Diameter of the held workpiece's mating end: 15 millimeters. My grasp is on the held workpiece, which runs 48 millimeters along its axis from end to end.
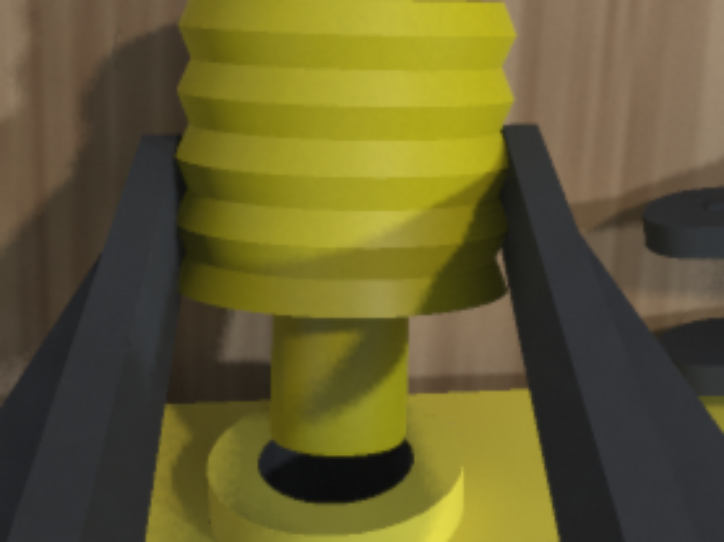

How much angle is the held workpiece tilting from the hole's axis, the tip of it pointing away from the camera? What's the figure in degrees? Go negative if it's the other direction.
-17
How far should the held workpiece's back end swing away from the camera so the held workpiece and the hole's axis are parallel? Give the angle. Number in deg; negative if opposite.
-17
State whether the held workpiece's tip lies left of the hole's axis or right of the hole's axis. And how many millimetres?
right, 0.3 mm
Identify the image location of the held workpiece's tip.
[337, 437]
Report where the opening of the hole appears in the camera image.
[336, 459]
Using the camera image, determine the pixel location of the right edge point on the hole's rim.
[409, 455]
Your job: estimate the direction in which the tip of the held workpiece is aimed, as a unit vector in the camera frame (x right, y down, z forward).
[-0.03, 1.00, 0.08]
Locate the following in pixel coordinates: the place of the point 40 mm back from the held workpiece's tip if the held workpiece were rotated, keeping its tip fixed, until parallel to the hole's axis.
[327, 97]
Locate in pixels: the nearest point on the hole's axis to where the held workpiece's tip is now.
[335, 437]
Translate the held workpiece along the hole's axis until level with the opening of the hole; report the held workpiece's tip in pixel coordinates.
[338, 458]
